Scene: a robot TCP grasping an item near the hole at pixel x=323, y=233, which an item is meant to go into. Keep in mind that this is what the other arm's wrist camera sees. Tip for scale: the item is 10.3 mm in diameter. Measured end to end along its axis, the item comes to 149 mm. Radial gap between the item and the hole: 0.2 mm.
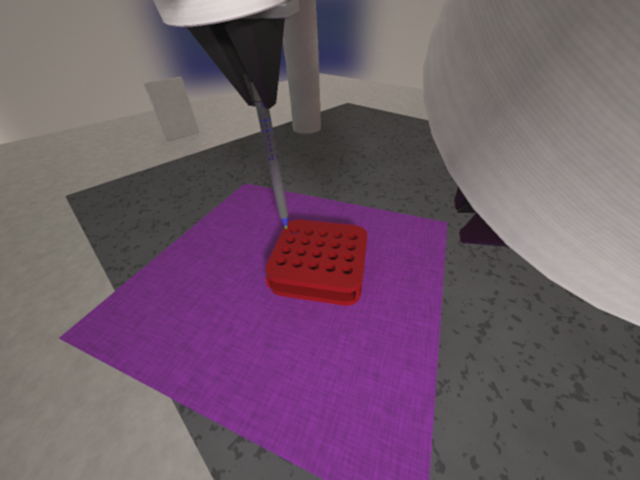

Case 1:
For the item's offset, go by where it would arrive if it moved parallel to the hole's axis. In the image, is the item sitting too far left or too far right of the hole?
Left

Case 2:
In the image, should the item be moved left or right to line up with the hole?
Right

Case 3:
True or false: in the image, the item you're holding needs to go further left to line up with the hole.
False

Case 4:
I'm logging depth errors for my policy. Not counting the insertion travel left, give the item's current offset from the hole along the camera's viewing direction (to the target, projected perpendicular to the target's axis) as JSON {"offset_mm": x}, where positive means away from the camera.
{"offset_mm": 14.7}

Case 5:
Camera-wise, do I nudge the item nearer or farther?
nearer

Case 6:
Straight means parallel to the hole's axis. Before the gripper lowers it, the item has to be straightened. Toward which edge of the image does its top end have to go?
Right

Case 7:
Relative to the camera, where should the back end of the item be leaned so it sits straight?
Away from the camera
